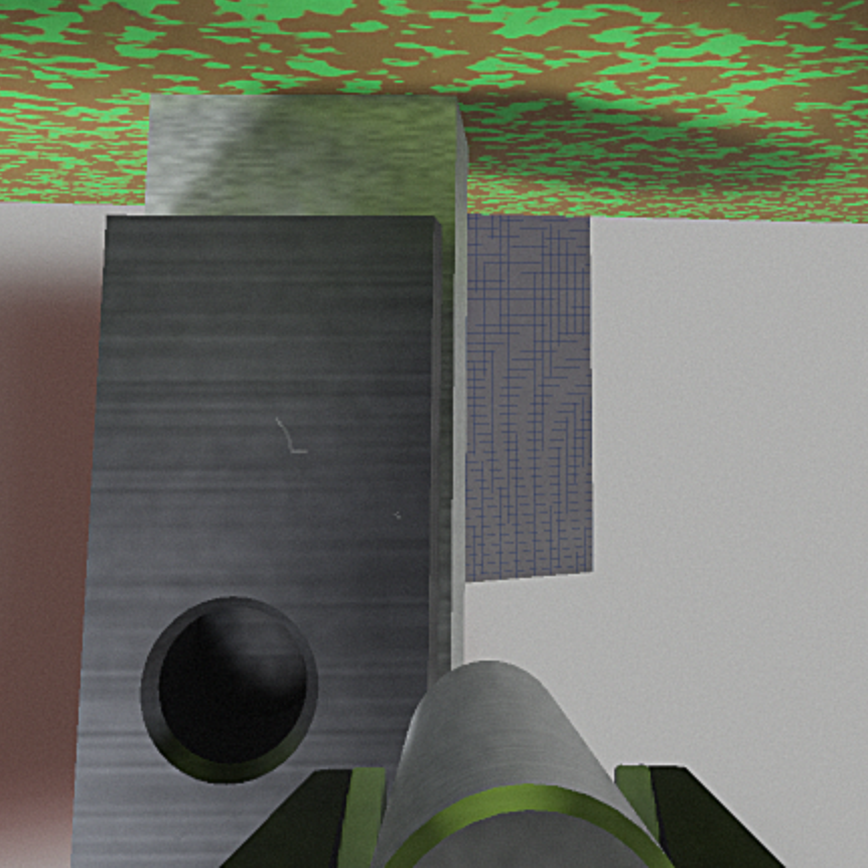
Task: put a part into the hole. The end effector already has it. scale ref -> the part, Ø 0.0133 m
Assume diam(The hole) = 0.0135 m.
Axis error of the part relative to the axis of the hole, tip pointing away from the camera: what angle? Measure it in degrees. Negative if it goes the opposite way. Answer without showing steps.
13

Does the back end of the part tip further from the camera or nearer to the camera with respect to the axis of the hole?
Nearer
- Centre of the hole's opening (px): [229, 689]
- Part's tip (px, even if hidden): [486, 748]
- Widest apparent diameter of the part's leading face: 163 px
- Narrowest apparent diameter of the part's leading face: 142 px
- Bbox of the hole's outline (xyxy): [154, 611, 304, 769]
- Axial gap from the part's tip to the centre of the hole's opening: 7.9 mm
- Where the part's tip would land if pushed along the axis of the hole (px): [488, 711]
